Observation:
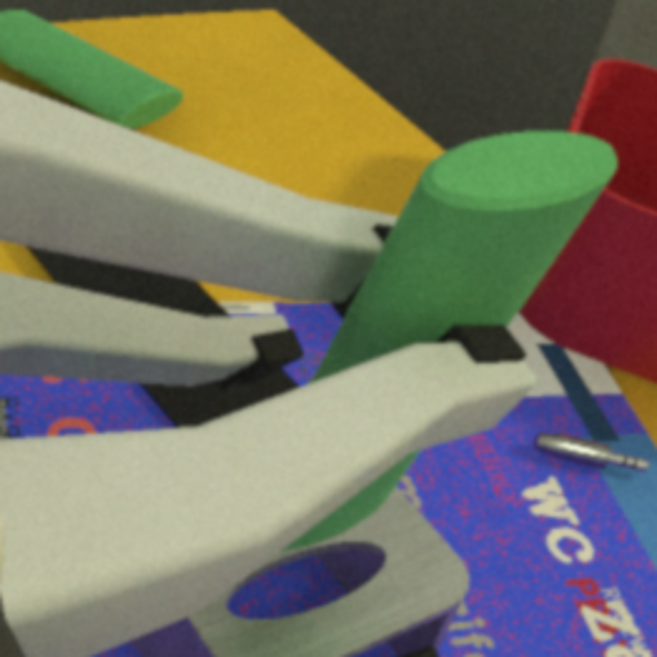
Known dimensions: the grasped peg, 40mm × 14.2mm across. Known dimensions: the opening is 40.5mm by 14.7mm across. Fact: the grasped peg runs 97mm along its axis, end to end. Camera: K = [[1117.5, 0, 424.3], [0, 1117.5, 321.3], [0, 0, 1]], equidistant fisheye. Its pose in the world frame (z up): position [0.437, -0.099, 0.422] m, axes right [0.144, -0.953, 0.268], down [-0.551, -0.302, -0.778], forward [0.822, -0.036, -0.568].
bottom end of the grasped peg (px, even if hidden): (313, 511)
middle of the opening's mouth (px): (309, 579)
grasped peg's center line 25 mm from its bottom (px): (355, 443)
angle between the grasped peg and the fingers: 69.5°
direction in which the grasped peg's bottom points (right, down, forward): [-0.39, 0.63, 0.67]
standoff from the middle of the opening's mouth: 17 mm
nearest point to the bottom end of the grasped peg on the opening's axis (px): (325, 527)
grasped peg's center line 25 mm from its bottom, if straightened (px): (341, 422)
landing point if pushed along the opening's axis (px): (298, 563)
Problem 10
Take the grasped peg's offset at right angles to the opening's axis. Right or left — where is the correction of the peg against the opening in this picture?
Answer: Right
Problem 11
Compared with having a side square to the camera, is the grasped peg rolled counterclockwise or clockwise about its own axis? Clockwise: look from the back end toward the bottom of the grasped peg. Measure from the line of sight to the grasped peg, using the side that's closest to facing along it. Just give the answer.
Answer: clockwise
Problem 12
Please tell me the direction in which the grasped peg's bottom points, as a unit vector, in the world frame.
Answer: [0.15, 0.15, -0.98]
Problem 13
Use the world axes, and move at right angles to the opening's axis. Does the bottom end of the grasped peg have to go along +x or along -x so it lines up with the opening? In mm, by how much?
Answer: 3 mm -x
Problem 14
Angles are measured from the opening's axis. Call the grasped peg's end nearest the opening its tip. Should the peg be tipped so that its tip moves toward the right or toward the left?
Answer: Its tip should move toward the right.
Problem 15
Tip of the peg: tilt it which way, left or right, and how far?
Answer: 8.9° to the right
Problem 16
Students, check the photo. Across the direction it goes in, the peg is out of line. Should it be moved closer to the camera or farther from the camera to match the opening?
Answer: Closer
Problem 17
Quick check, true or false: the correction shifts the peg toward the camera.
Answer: True
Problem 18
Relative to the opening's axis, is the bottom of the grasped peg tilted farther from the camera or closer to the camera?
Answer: farther
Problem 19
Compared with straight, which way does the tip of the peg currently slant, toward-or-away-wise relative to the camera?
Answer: Away from the camera
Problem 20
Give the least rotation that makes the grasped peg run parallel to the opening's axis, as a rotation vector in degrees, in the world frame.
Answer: [-9, 9, 0]
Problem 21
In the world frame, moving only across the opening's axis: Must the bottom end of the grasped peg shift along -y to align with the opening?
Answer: yes
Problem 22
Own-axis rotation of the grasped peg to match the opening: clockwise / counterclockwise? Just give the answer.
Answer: clockwise
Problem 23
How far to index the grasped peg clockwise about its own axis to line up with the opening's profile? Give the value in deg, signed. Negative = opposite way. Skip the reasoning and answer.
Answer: +2.8
